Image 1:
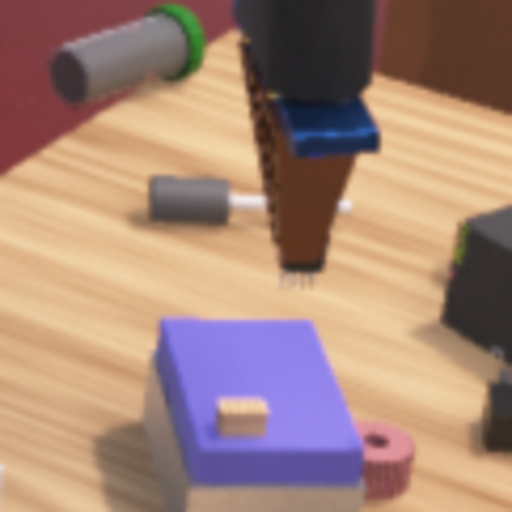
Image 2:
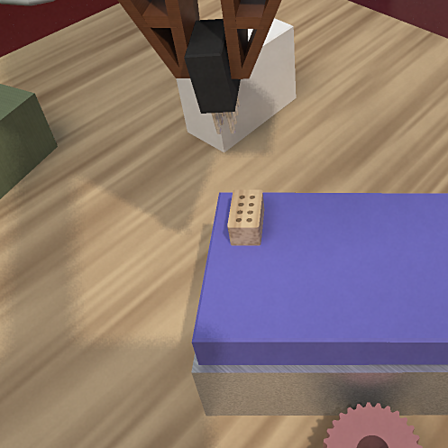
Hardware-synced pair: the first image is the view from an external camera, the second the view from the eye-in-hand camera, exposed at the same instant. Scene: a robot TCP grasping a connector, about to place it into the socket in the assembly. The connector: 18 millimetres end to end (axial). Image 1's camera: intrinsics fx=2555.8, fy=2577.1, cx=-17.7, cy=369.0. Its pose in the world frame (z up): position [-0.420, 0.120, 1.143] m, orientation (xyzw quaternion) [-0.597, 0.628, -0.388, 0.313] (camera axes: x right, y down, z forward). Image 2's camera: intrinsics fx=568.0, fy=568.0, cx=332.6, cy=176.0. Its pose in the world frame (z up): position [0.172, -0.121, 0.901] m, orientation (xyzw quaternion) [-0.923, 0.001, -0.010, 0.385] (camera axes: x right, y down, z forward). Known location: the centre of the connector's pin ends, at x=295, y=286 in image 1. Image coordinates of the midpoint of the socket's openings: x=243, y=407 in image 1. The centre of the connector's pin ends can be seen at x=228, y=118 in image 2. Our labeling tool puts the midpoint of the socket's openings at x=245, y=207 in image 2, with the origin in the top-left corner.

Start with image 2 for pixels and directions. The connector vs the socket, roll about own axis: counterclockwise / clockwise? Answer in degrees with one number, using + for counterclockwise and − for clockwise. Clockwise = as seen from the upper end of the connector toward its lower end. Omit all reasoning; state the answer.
0
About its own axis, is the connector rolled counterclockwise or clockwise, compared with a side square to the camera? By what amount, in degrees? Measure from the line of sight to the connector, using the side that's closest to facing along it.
clockwise, 16°
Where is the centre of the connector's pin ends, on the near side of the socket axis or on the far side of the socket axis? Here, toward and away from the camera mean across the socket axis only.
near side
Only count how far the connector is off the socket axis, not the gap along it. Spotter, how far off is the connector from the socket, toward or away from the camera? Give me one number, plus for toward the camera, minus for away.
+9.7 mm
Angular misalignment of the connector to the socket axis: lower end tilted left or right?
right
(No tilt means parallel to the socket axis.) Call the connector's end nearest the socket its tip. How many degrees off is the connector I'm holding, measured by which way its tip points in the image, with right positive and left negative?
5°
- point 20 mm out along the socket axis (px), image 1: x=252, y=341
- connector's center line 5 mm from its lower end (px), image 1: x=299, y=269
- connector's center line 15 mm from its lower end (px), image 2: x=211, y=52
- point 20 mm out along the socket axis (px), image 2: x=237, y=147
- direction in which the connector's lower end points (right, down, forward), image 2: [0.07, 0.69, 0.72]
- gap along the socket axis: 36.1 mm
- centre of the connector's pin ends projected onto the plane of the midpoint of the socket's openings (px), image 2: x=245, y=238
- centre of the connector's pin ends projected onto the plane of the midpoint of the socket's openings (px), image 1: x=278, y=405
